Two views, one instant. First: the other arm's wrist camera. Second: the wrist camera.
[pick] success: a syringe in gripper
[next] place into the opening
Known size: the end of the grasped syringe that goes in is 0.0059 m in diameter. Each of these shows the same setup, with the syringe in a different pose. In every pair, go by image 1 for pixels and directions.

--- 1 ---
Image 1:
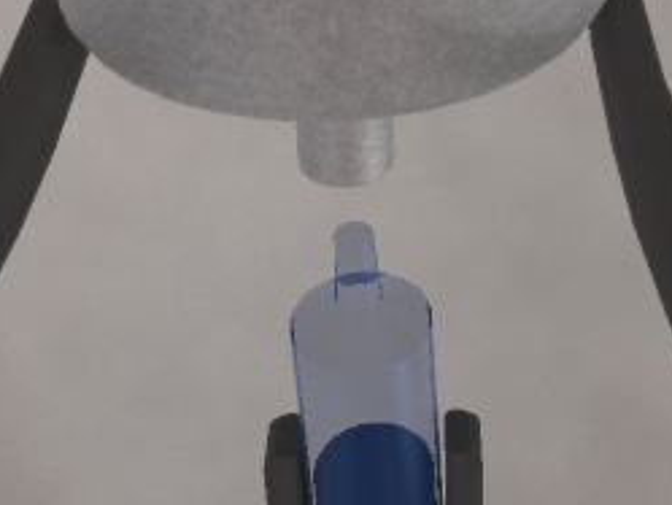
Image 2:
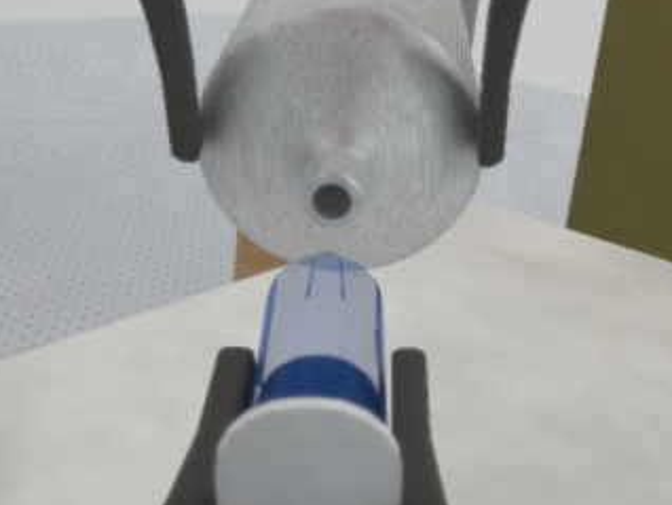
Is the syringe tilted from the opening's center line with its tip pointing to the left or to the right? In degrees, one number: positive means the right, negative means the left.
-2
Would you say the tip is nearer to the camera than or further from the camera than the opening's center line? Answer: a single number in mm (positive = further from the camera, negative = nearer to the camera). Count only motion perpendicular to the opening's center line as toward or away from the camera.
+5
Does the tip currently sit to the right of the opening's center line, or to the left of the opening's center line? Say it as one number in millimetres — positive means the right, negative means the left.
0
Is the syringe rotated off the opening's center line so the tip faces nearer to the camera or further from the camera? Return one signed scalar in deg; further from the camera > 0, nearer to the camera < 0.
0
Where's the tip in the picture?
(353, 233)
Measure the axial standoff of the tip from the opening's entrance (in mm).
14

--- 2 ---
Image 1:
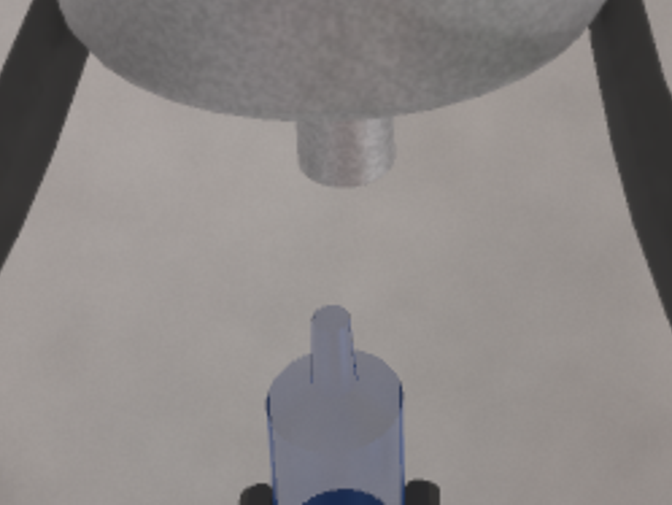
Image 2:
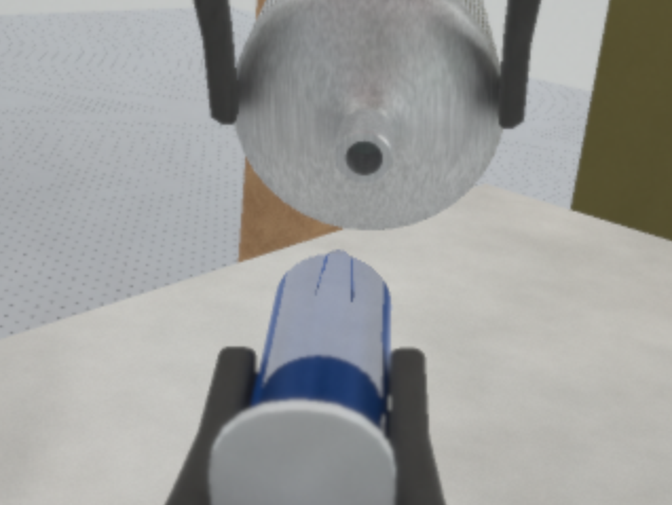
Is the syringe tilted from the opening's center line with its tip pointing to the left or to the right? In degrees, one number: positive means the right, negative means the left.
0
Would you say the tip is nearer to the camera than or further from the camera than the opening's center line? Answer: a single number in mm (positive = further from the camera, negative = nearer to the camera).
+7
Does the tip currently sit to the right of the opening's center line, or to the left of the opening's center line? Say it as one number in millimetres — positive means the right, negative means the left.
-3
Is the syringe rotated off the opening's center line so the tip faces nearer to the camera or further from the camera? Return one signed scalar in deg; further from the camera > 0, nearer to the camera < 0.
0
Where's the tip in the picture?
(331, 318)
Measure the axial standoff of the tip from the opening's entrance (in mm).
28

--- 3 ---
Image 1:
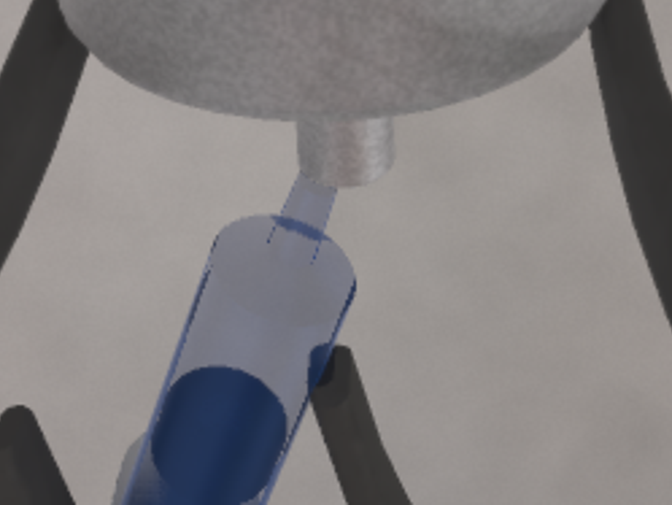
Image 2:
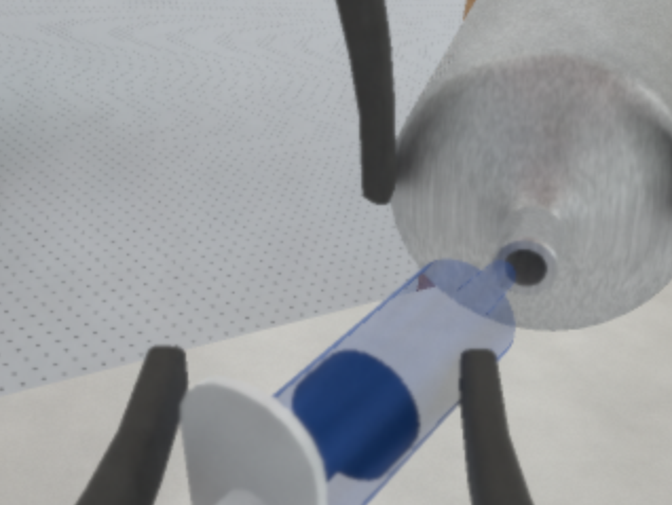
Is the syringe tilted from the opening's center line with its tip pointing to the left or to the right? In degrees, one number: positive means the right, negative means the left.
+20
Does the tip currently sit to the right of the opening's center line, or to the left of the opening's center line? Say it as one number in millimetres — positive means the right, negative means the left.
-3
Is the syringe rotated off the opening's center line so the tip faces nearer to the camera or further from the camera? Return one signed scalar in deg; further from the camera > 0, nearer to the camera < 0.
-3
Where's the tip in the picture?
(318, 181)
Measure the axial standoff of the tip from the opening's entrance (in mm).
3

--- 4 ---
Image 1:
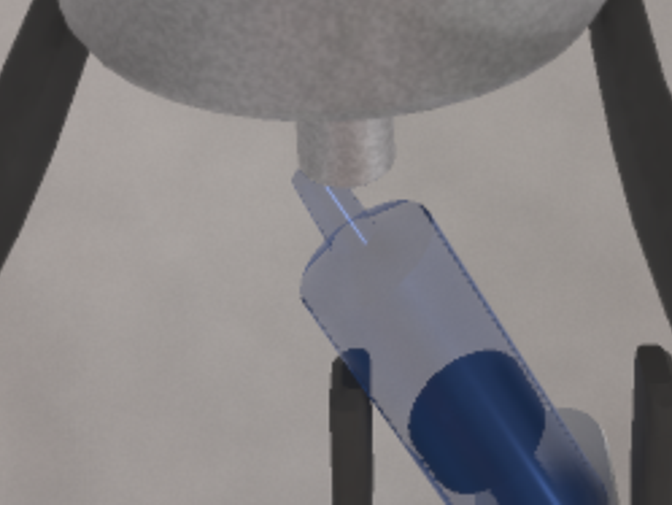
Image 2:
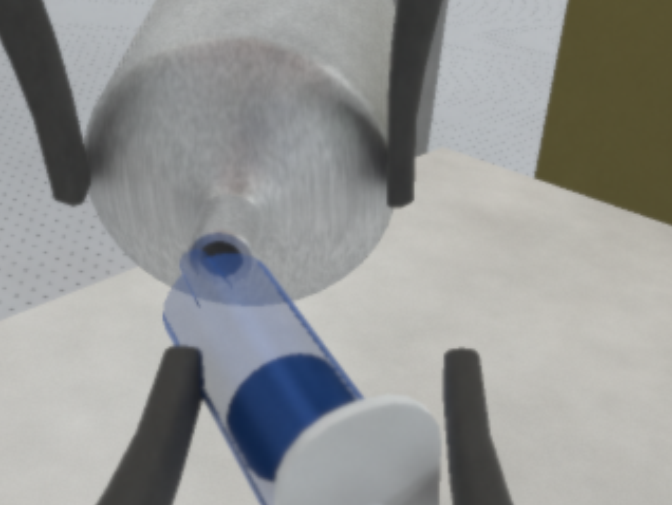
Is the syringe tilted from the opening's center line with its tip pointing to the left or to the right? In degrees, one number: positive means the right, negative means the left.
-27
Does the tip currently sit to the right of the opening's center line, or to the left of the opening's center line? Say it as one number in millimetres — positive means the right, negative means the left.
-4
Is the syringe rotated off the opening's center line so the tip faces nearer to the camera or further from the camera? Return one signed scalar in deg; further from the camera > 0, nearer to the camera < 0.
+4
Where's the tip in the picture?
(309, 171)
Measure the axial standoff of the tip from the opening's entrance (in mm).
1

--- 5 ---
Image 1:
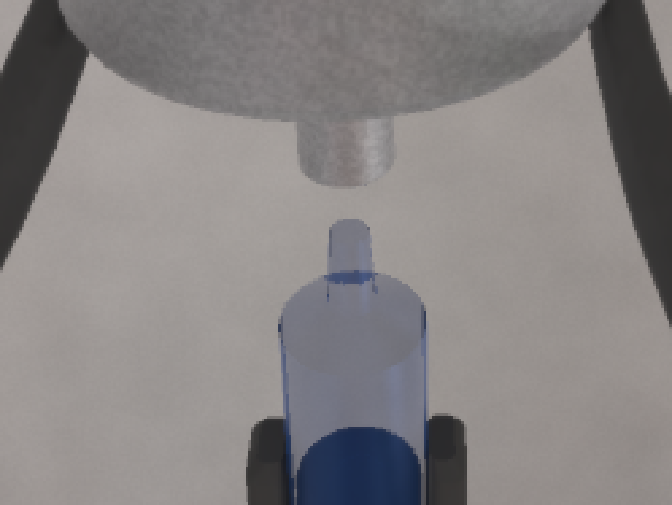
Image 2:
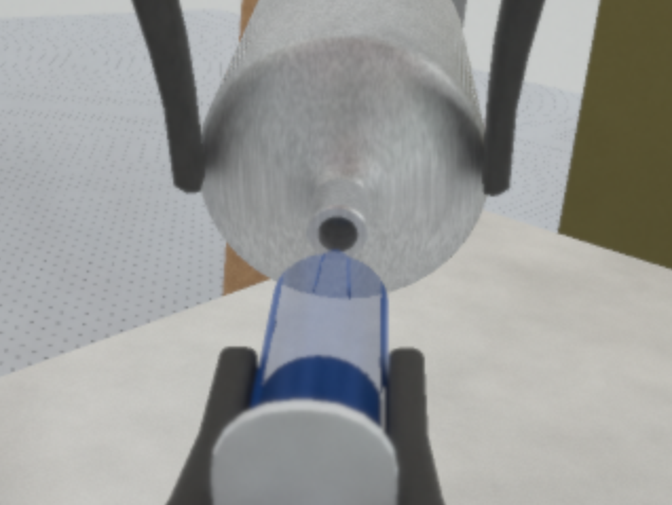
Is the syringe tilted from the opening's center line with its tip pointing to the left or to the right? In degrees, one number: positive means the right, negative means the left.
0
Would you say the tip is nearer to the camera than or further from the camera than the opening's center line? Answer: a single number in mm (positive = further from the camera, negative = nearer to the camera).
0
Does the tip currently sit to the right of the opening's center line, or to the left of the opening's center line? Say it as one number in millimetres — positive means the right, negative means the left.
0
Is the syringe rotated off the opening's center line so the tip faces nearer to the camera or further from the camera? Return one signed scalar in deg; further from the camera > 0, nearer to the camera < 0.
0
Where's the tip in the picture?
(349, 231)
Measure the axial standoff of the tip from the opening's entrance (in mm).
10

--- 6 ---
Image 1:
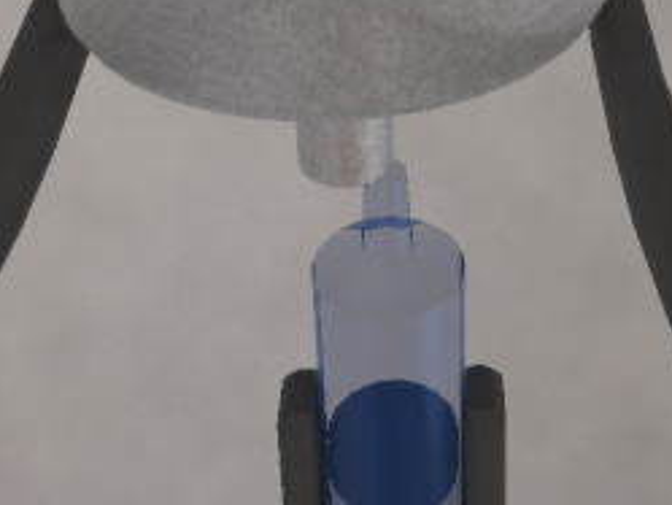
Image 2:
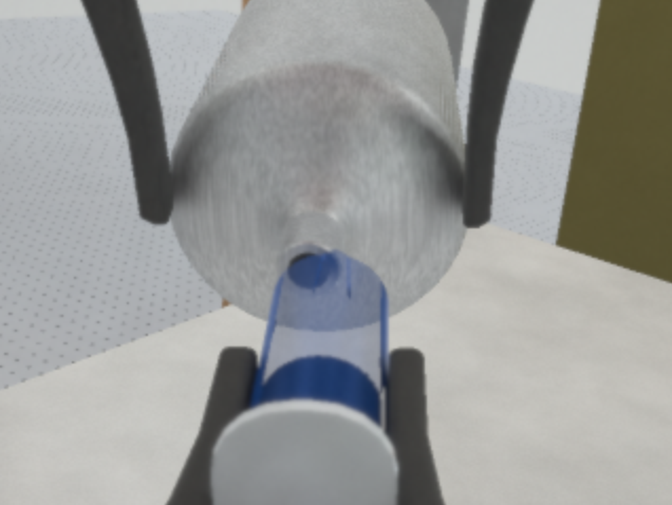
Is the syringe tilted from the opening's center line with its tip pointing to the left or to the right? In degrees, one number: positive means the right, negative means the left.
0
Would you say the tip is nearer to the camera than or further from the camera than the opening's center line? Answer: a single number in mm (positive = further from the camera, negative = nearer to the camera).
-2
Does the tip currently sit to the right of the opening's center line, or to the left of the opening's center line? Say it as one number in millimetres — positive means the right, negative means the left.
+4
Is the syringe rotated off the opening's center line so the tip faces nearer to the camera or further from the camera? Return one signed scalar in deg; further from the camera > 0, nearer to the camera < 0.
0
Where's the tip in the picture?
(385, 170)
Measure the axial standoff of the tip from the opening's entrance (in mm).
0
